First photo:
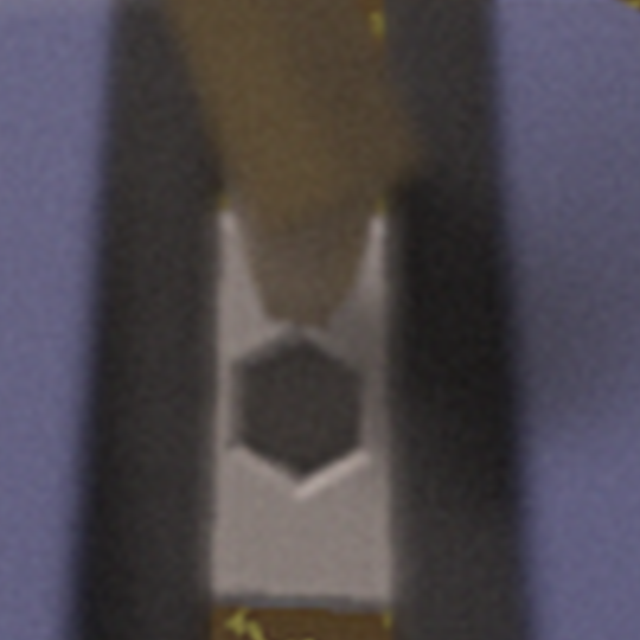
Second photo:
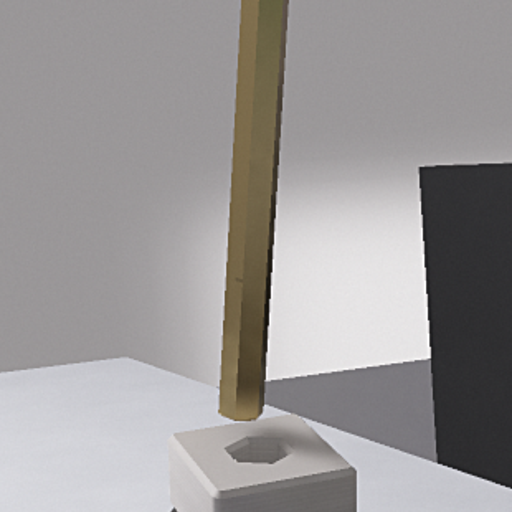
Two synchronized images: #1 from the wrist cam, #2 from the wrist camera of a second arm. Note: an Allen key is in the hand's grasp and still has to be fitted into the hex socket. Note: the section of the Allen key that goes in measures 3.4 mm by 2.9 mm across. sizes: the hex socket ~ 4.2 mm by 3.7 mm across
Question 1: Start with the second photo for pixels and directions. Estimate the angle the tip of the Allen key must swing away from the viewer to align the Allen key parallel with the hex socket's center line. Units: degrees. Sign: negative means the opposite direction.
4

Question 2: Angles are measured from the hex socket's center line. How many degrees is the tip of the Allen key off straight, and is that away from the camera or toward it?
4°, toward the camera

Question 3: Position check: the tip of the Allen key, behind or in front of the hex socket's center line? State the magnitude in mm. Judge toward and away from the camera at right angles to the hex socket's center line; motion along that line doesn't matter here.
Behind, 3.7 mm

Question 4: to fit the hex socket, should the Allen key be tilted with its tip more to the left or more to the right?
right

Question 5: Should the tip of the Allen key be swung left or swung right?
It should be swung right.
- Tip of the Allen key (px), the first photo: (302, 274)
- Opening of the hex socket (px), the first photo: (300, 410)
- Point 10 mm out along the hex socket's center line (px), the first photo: (266, 417)
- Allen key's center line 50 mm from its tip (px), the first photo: (302, 185)
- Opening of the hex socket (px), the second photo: (259, 449)
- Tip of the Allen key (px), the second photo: (240, 415)
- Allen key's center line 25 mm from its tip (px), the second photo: (261, 69)
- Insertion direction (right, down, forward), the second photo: [0.02, 0.97, 0.24]
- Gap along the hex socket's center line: 1.1 mm
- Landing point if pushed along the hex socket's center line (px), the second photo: (241, 429)
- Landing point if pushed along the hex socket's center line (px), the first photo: (305, 274)
